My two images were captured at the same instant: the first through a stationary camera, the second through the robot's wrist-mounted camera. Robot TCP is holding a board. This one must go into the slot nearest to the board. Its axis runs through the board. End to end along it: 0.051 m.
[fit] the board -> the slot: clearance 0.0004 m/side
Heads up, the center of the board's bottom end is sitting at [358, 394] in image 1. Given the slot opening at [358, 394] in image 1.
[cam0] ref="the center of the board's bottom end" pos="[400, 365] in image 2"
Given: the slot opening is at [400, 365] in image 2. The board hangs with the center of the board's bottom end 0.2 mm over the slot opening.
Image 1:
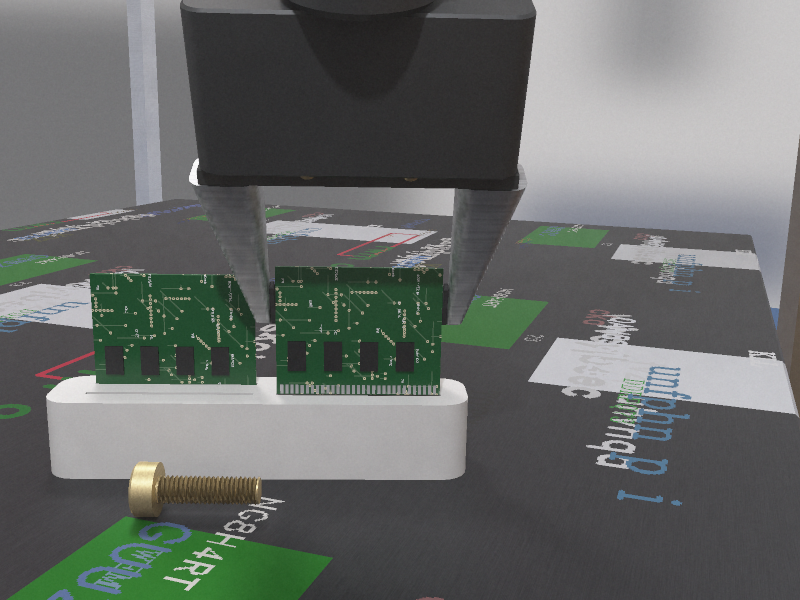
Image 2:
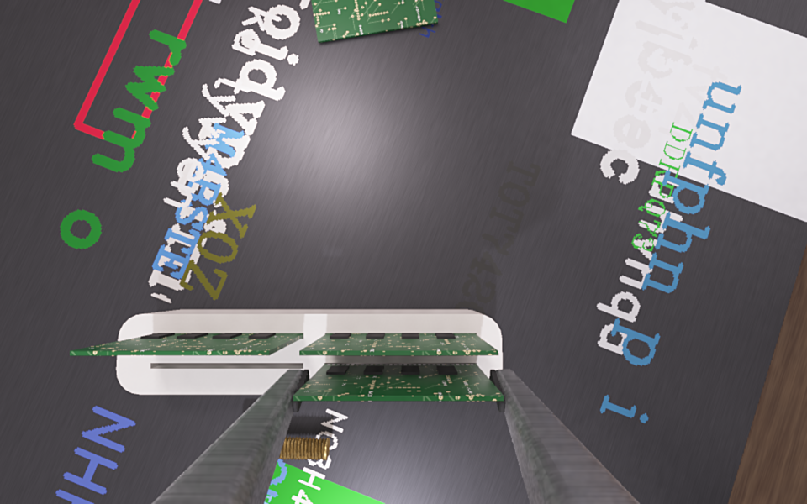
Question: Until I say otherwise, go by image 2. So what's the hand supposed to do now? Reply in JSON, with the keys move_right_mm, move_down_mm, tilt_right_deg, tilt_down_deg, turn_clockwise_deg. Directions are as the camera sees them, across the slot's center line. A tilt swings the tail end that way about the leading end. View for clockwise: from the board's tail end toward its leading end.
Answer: {"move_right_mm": 0.1, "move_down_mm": 0.2, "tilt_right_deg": 0, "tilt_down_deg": 0, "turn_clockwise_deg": 0}
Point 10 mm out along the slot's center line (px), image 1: [358, 370]
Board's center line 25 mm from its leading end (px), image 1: [358, 332]
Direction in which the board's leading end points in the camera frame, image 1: [-0.02, 0.97, 0.23]
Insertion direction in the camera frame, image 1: [-0.02, 0.97, 0.22]
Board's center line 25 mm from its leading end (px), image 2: [399, 378]
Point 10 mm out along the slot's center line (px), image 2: [400, 370]
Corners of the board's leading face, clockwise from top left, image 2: [327, 363], [473, 363], [473, 367], [327, 367]
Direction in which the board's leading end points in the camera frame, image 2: [0.00, 0.09, 1.00]
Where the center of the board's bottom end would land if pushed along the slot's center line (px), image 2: [400, 365]
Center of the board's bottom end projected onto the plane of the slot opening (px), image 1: [358, 394]

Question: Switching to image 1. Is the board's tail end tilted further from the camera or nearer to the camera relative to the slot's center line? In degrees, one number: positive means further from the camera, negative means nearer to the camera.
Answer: 0
